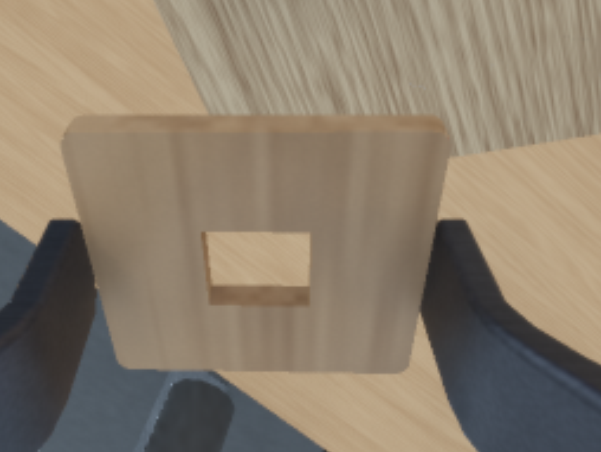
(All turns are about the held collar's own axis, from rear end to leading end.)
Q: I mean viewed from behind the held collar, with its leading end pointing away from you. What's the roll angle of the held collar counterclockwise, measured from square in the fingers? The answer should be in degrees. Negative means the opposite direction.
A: +1.7
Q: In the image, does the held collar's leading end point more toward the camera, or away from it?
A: Away
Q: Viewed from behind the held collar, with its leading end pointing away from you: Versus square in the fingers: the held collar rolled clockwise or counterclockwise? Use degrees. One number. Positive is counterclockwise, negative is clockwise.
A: +1.7
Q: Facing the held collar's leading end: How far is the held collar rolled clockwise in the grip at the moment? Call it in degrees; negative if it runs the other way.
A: +1.7
